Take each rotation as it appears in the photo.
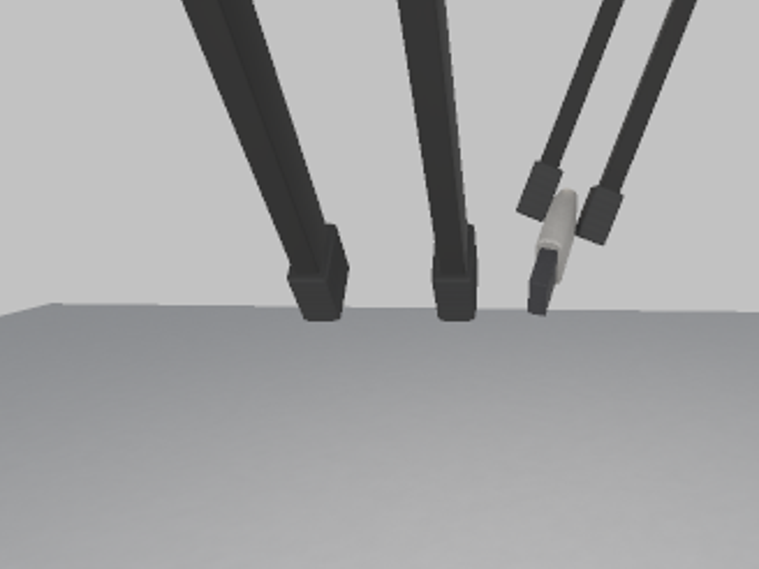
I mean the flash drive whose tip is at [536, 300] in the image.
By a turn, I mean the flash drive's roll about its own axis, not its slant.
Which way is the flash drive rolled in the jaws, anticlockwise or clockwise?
anticlockwise
